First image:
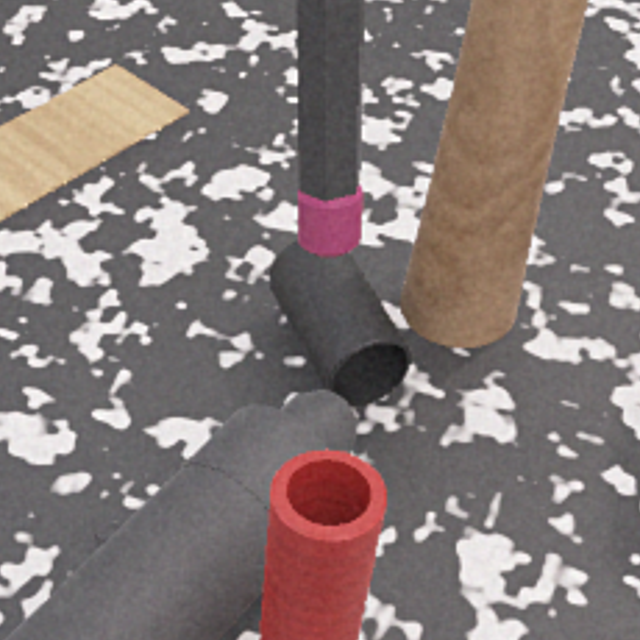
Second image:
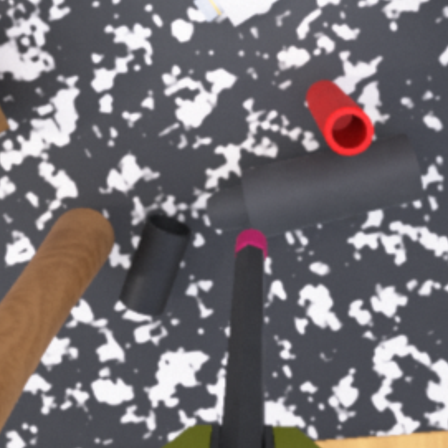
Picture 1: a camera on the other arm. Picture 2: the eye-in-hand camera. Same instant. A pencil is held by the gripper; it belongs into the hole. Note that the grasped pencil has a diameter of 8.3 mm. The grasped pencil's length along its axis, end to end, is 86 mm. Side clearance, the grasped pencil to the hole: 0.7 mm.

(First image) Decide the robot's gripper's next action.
Swing the pencil's back end 5° right and 7° towards the camera, pivoting on its leading end. Shift the pencil 4 mm right and 40 mm towards the camera. Then guide it straight in.
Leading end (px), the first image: (329, 244)
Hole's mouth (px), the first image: (328, 492)
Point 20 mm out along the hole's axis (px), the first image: (346, 367)
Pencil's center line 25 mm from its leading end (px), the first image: (330, 55)
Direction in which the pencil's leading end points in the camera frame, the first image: [0.09, 0.67, 0.74]
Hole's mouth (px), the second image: (349, 131)
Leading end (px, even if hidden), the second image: (251, 241)
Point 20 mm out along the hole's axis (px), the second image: (361, 147)
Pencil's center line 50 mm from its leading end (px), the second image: (246, 366)
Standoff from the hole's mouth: 2 mm
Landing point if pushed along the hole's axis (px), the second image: (251, 238)
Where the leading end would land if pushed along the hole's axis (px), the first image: (328, 257)
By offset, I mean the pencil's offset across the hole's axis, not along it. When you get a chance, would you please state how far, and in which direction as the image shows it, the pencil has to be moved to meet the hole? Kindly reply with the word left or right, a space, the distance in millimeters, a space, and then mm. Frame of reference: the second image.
right 34 mm
